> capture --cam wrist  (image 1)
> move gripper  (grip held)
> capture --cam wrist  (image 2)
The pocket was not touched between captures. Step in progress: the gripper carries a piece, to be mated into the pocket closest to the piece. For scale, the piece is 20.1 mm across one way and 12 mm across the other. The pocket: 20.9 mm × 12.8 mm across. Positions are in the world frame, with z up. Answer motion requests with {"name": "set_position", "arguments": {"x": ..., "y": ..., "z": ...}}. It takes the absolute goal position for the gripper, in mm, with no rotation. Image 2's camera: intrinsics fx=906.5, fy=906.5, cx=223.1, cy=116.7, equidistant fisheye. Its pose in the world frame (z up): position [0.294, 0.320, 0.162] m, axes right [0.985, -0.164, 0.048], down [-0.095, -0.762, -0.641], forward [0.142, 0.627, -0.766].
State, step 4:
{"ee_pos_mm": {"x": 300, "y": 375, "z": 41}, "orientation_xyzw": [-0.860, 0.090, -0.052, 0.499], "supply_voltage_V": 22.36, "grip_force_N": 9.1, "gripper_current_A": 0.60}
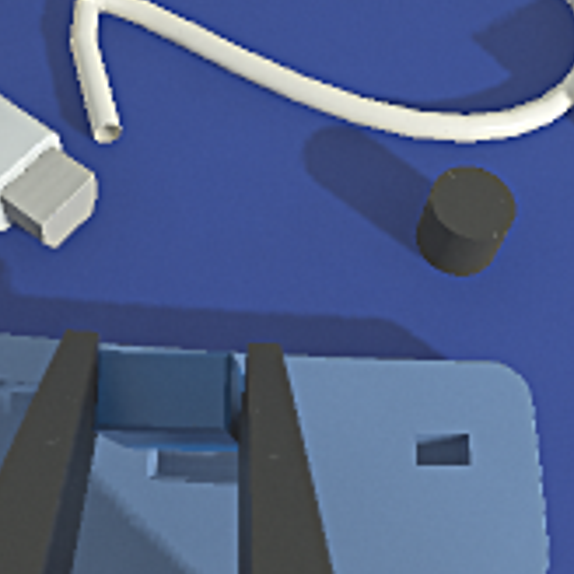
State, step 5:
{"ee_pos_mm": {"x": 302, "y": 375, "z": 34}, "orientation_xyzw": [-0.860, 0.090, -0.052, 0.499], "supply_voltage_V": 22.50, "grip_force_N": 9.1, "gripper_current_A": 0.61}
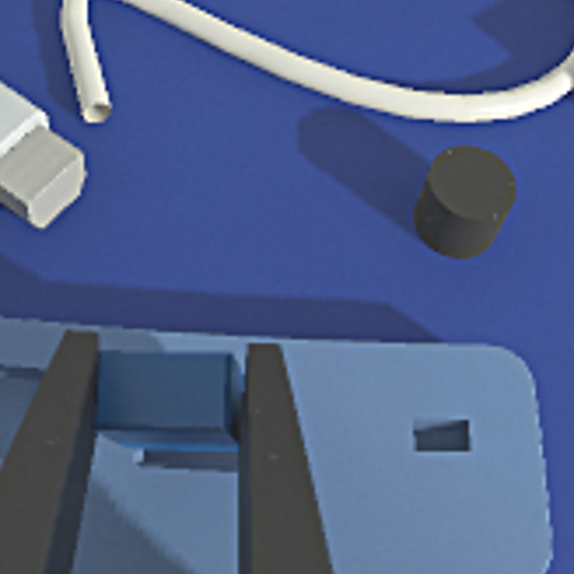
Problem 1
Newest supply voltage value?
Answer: 22.50 V
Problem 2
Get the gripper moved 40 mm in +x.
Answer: {"name": "set_position", "arguments": {"x": 342, "y": 375, "z": 34}}
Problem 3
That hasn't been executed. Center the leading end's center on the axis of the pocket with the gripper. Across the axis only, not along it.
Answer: {"name": "set_position", "arguments": {"x": 305, "y": 374, "z": 34}}
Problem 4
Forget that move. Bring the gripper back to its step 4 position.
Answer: {"name": "set_position", "arguments": {"x": 300, "y": 375, "z": 41}}
